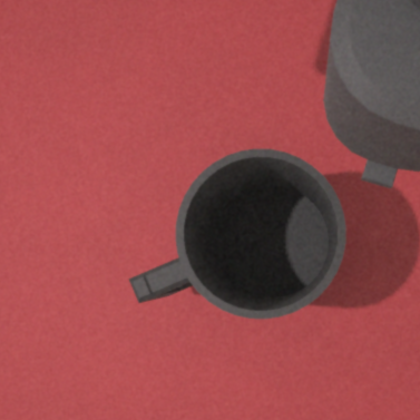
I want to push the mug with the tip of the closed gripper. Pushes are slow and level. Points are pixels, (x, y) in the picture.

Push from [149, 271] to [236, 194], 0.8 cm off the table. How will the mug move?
It slides, and turns clockwise by about 35° (seen from above).
